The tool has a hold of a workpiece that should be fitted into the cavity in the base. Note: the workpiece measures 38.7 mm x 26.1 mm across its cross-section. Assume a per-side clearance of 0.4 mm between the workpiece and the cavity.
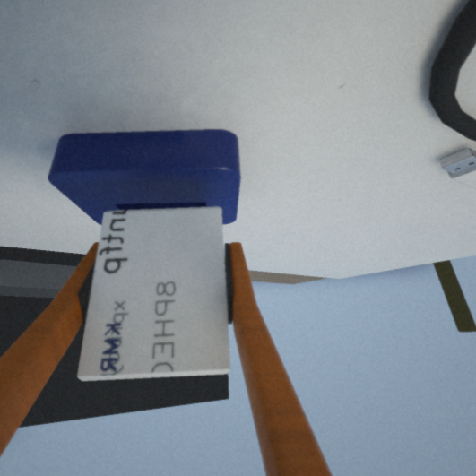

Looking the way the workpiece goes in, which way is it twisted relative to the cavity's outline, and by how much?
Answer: Clockwise, 2°
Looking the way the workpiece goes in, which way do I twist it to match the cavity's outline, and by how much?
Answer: Counterclockwise, 2°
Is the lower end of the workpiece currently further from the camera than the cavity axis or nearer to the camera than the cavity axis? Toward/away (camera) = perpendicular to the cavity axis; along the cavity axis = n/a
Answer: nearer
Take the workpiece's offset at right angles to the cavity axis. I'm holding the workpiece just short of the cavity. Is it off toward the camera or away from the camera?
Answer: It's off toward the camera.
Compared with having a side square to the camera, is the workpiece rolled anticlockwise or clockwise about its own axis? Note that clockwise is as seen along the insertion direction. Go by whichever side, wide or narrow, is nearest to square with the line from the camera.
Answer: anticlockwise
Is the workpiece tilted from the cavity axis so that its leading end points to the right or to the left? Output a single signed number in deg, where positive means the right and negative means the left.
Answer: -1
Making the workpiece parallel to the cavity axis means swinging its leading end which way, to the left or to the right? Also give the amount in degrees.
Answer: right, 1°
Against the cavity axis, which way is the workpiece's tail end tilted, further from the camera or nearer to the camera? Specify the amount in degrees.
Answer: nearer, 2°
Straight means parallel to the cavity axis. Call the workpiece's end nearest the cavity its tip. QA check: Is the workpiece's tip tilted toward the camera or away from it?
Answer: The tip is tilted 2° away from the camera.
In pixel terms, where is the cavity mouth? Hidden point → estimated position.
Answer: (165, 213)
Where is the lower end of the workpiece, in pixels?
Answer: (168, 221)
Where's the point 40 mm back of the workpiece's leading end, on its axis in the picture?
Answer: (162, 350)
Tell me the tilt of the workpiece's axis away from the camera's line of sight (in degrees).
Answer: 70°
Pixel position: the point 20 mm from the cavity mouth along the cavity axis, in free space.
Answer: (162, 257)
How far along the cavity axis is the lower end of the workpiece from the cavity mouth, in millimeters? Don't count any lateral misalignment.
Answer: 13 mm
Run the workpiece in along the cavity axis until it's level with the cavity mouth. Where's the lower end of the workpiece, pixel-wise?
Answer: (170, 188)
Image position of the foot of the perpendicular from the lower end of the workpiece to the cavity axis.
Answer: (163, 241)
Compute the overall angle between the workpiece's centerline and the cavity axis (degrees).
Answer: 2°
